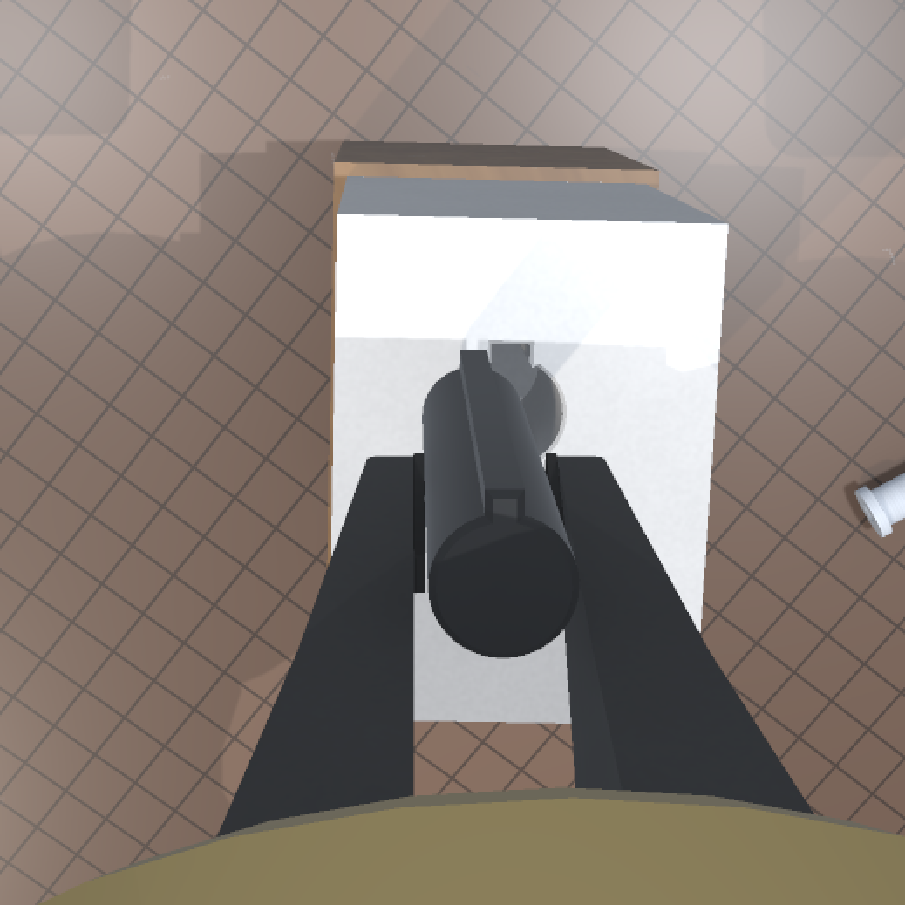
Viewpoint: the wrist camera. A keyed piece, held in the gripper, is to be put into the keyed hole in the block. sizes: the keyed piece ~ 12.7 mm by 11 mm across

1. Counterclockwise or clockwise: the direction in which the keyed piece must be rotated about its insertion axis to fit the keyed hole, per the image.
clockwise

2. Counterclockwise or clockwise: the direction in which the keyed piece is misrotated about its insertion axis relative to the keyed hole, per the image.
counterclockwise

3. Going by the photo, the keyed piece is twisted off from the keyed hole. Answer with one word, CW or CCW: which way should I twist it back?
CW

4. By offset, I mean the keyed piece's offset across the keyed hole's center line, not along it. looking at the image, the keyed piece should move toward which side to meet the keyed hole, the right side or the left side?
the right side

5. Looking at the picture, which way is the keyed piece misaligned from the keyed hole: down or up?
Up
